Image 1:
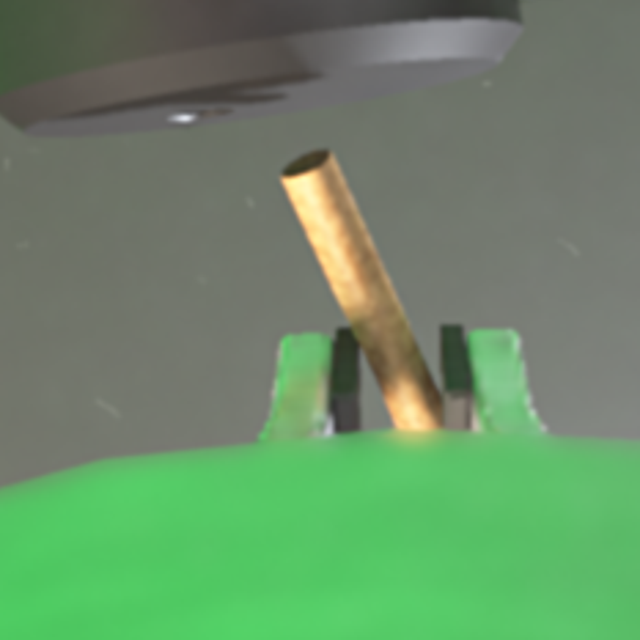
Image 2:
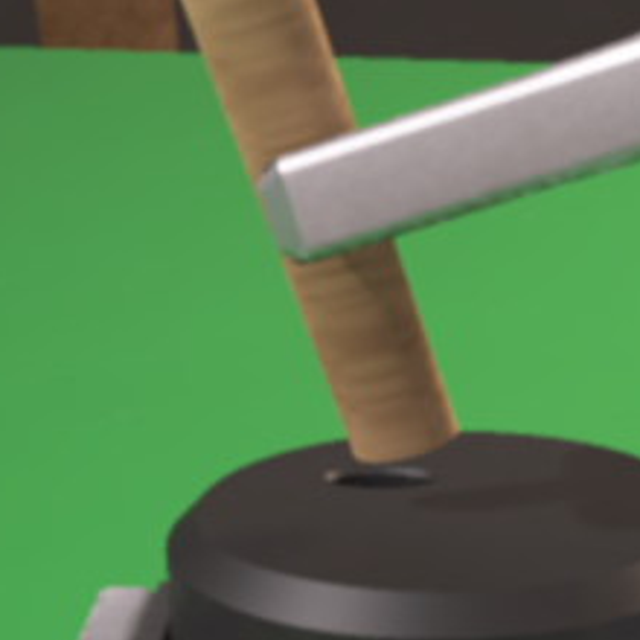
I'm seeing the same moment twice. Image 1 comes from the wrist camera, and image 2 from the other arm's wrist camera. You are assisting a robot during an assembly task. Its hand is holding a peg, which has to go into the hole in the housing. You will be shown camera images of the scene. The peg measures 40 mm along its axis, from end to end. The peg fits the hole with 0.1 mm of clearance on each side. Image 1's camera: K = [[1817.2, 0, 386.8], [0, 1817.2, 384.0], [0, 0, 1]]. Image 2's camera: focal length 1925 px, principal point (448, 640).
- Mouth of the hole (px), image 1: (200, 114)
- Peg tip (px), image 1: (306, 163)
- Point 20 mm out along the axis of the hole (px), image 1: (238, 352)
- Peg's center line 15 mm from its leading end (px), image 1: (379, 323)
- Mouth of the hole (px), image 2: (380, 477)
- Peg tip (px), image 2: (406, 441)
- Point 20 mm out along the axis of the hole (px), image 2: (374, 221)
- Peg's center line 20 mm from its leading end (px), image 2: (318, 196)
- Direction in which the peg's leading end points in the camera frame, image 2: [0.28, 0.77, 0.57]
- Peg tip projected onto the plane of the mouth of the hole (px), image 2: (407, 512)
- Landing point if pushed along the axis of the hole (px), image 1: (296, 97)

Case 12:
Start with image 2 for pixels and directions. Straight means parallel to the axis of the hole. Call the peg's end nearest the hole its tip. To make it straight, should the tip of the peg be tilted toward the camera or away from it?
The tip should be tilted 14° toward the camera.

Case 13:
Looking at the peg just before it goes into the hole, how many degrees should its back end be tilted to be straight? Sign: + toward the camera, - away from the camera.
-14°

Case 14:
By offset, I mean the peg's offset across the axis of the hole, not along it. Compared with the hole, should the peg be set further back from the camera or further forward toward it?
Further back

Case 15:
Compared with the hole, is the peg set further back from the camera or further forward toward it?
Further forward

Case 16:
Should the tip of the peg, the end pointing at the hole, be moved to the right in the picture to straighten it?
No

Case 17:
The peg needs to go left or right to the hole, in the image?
Left

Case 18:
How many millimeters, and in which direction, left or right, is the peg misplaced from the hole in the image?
2.0 mm, right

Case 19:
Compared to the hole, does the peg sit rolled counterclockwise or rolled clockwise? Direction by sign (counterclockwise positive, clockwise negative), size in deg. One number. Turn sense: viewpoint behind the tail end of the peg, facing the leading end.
1

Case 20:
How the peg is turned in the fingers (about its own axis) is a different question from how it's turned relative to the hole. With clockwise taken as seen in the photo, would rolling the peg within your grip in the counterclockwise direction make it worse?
No

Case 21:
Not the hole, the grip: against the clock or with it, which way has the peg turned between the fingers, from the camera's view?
with

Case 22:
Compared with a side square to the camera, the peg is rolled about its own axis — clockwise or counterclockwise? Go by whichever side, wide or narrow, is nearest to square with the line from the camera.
Clockwise

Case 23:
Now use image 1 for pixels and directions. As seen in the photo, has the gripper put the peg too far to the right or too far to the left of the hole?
It has put it too far to the right.

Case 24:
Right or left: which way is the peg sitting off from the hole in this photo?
right

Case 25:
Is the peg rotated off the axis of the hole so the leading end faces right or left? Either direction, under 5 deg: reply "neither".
Left

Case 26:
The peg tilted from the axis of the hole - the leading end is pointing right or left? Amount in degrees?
Left, 16 deg
